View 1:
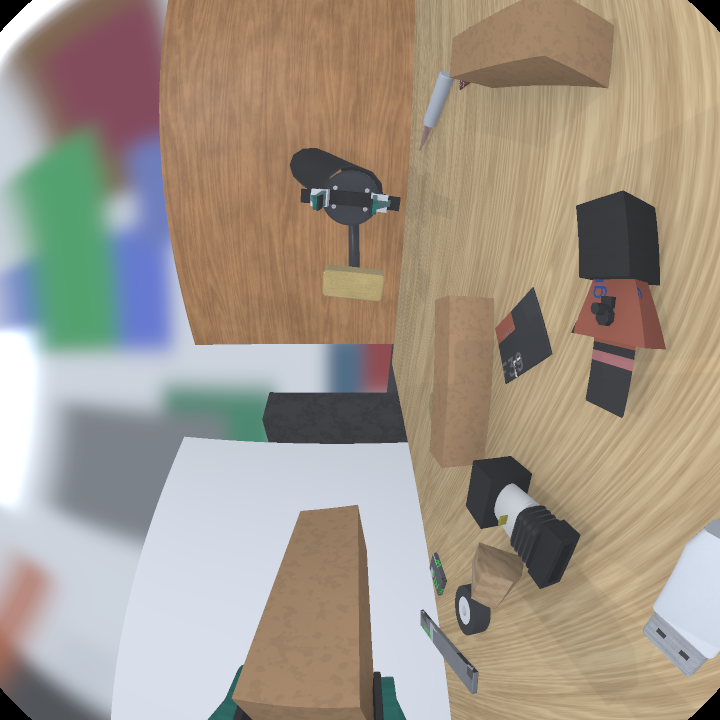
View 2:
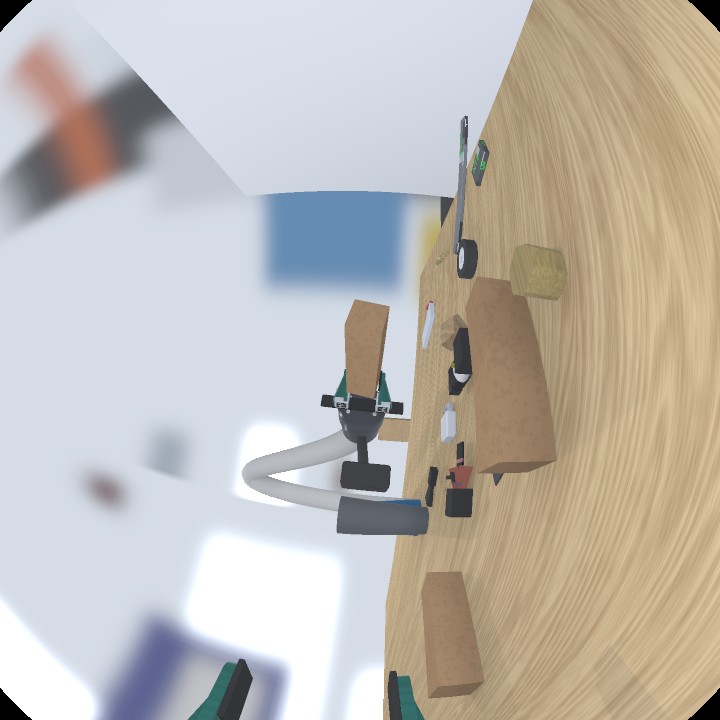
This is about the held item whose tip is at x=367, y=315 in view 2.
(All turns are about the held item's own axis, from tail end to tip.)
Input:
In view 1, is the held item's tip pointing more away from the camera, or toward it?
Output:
away

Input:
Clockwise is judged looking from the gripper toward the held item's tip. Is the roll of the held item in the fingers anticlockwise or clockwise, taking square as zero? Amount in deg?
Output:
anticlockwise, 9 degrees

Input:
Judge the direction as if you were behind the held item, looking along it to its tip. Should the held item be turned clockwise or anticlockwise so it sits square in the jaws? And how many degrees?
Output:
clockwise, 9 degrees

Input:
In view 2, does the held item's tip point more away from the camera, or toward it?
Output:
toward

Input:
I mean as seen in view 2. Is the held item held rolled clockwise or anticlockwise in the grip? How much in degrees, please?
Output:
clockwise, 9 degrees
